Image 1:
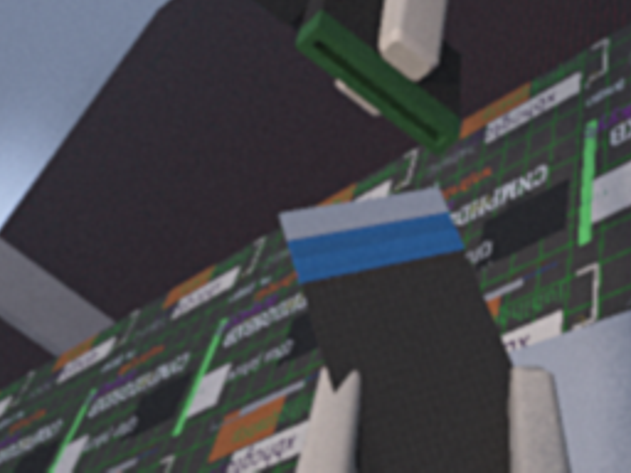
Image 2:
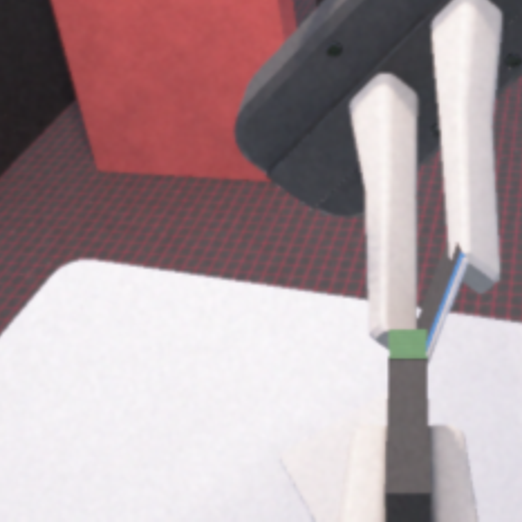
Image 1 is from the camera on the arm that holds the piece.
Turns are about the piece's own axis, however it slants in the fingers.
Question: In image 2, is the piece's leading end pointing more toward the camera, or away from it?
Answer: toward
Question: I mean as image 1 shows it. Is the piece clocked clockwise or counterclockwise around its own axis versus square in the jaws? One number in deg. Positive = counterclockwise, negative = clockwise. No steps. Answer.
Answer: -25
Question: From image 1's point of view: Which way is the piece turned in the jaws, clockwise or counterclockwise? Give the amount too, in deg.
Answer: clockwise, 25°
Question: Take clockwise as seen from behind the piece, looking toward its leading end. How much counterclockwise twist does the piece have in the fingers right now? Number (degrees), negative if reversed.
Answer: -25
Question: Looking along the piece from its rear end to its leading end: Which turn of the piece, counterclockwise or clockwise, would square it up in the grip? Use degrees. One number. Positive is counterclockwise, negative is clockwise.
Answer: 25
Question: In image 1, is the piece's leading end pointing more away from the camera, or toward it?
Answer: away
